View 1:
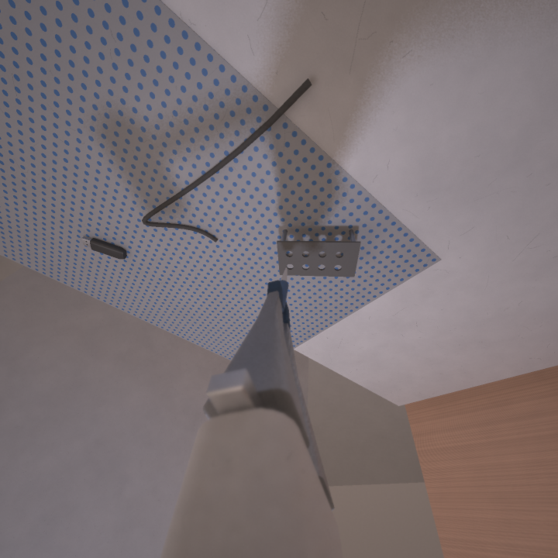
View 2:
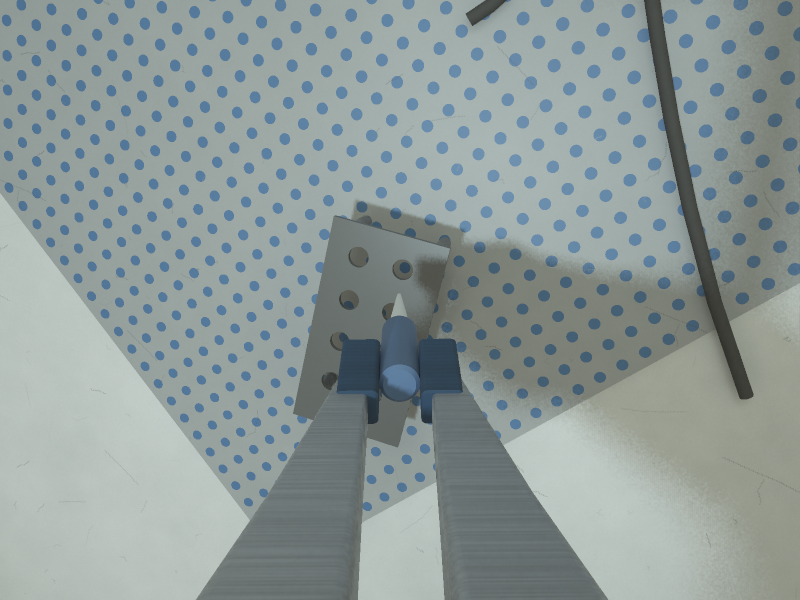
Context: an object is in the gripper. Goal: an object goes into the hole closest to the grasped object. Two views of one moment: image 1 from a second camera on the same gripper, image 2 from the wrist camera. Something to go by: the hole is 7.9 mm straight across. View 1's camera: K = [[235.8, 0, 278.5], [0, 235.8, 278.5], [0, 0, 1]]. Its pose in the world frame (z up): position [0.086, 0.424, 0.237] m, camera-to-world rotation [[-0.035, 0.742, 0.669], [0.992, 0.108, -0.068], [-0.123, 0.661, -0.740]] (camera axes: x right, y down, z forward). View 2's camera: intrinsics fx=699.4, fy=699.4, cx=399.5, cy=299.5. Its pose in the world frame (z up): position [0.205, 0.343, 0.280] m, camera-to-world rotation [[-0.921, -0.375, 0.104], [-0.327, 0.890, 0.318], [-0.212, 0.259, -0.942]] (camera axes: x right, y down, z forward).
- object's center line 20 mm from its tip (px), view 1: (284, 278)
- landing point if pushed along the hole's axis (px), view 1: (289, 249)
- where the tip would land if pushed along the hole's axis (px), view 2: (416, 274)
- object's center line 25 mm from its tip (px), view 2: (399, 322)
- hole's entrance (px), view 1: (289, 254)
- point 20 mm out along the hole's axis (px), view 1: (287, 265)
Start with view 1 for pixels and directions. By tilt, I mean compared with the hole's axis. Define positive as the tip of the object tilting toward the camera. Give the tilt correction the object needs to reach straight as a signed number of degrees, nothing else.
13
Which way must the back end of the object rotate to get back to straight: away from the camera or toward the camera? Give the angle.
Away from the camera, 13°
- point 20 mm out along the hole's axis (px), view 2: (390, 282)
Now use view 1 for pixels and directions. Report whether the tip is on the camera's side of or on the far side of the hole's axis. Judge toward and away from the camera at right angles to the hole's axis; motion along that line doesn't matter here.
camera's side
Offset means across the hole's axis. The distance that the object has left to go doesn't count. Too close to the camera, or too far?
Too close.
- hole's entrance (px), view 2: (402, 269)
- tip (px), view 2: (399, 295)
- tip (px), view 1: (286, 268)
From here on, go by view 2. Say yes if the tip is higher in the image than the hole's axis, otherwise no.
no
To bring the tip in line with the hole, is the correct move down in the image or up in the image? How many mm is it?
1.4 mm up
